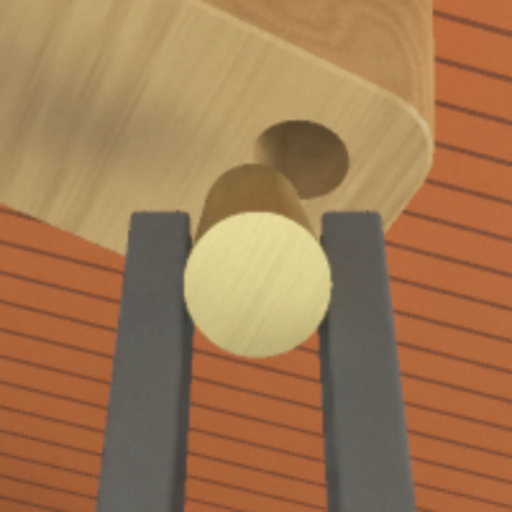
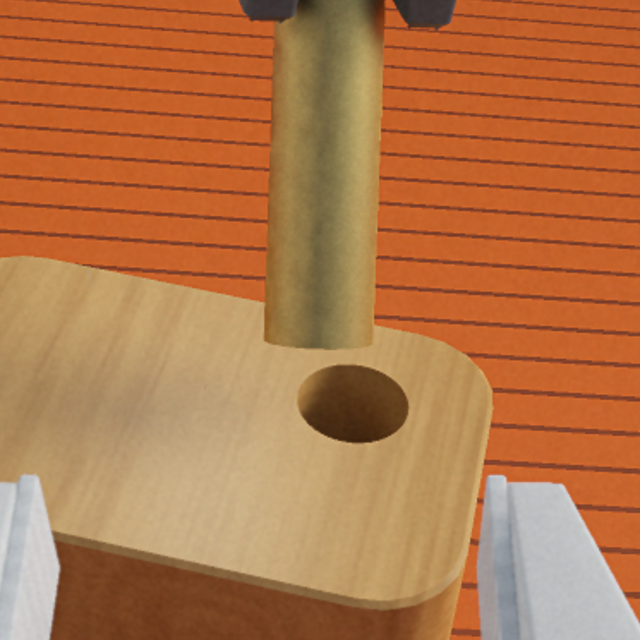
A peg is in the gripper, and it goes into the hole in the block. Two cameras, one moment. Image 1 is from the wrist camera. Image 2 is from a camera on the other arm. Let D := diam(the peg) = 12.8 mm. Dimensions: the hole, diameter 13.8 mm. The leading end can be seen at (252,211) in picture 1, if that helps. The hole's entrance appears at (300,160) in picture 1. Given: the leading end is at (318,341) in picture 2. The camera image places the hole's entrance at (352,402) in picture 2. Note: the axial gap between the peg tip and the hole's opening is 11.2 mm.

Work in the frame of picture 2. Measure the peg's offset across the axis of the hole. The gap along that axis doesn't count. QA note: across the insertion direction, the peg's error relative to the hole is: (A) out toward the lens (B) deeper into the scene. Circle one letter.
A

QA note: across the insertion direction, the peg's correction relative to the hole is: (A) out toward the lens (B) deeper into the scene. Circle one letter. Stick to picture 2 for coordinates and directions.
B

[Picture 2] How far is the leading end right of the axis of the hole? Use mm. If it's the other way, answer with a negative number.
-5

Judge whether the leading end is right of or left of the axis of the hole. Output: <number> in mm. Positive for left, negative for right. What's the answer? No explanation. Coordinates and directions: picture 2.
+5

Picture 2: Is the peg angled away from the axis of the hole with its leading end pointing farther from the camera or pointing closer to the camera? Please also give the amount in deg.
closer, 33°

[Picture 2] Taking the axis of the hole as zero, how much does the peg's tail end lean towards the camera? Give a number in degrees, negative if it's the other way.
-33
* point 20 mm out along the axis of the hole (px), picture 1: (288,254)
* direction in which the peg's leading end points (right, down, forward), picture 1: [-0.01, -0.14, 0.99]
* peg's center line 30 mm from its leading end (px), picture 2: (327,83)
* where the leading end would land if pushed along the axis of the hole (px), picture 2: (310,410)
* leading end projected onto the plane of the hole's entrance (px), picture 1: (260,161)
